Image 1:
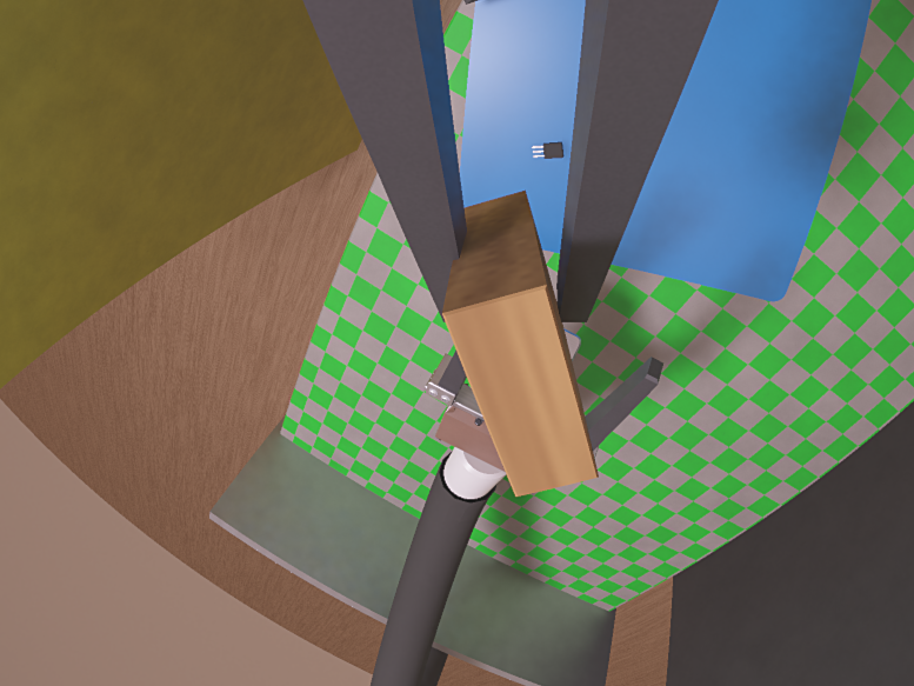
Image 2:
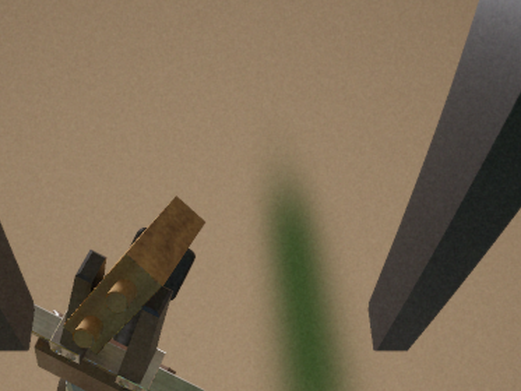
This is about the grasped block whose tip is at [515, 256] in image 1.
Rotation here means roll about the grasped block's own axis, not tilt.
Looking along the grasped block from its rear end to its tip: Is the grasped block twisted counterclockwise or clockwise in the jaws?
Counterclockwise
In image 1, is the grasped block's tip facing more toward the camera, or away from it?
Away
